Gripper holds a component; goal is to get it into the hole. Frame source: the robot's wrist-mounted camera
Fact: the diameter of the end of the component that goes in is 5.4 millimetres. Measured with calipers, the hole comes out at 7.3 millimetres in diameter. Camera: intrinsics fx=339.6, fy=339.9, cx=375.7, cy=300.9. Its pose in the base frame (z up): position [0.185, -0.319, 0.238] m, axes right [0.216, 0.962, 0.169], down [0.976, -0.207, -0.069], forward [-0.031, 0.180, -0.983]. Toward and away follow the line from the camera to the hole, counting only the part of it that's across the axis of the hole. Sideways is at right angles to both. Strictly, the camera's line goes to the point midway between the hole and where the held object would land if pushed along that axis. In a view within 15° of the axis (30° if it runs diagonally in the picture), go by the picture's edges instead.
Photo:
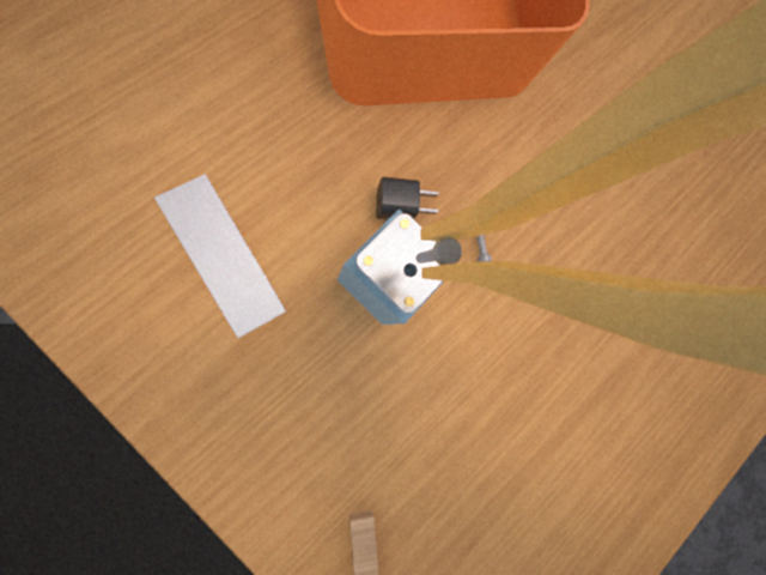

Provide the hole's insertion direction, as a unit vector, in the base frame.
[0.00, 0.00, -1.00]

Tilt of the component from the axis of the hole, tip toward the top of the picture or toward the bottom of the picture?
Up

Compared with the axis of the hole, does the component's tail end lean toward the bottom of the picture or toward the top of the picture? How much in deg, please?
6° down

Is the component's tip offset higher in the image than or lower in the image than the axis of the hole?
Higher

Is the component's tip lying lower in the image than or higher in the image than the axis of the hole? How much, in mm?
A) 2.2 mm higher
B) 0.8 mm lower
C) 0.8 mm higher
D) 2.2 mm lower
A

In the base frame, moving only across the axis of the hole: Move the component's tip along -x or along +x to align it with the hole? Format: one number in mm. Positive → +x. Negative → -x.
2.0

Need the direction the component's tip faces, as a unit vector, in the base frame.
[-0.12, 0.02, -0.99]

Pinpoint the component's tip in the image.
[420, 258]

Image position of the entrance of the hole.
[410, 269]

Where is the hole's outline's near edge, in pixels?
[404, 273]

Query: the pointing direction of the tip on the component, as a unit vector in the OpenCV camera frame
[-0.17, -0.05, 0.98]

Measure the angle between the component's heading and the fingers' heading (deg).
11

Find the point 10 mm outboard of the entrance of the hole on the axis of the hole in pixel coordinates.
[416, 266]

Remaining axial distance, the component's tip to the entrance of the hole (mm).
21.1 mm

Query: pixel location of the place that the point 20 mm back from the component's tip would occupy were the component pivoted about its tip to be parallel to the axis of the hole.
[436, 248]

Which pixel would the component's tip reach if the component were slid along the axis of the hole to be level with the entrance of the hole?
[408, 266]

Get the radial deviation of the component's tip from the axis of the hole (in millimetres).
2.2
